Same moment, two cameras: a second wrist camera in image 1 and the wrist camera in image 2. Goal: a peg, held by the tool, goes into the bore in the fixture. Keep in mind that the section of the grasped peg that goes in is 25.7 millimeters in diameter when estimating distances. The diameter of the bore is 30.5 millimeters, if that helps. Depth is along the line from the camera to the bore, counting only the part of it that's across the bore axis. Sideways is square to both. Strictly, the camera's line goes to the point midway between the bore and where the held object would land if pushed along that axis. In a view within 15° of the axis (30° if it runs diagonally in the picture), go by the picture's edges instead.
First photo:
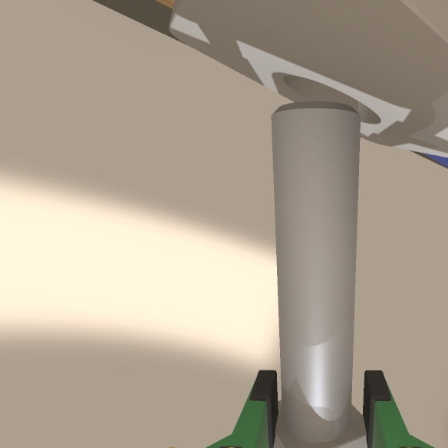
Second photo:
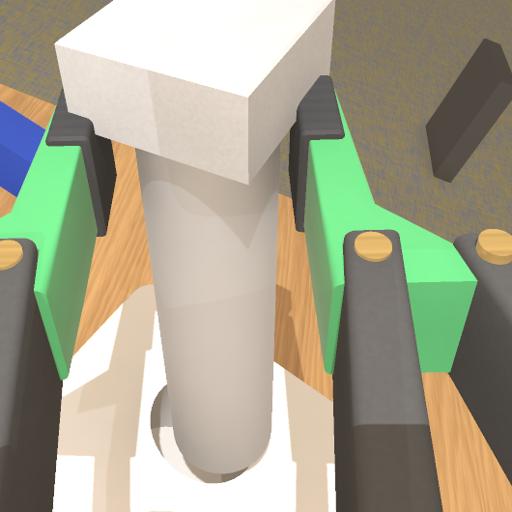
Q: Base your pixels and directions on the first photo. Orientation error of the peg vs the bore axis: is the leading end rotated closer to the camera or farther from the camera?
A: Farther

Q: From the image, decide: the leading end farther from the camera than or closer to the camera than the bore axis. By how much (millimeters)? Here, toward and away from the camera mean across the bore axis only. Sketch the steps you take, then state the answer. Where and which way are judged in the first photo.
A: The first photo: leading end at x=316, y=109, bore at x=332, y=101
The second photo: leading end at x=222, y=428, bore at x=204, y=426
Let g be the gap along the axis, d the offset away from the first photo's camera, and s the offset to the right in the first photo
s ≈ -3.7 mm
In the first photo it looks 3.7 mm out along the axis: 0.98 g + 0.18 d = 3.7
In the second photo it looks 2.1 mm out along the axis: 0.58 g + 0.74 d - 0.35 s = 2.1
Solving: g = 4.2 mm, d = -2.2 mm
Answer: 2.2 mm closer
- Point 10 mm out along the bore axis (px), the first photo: x=320, y=136
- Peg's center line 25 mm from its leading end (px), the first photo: x=316, y=199
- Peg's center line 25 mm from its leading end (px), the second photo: x=219, y=374
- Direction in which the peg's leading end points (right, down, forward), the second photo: [0.03, 0.79, 0.62]
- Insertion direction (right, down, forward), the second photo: [-0.34, 0.75, 0.57]
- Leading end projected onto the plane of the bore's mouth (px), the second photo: x=217, y=436
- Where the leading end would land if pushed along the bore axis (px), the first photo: x=321, y=94
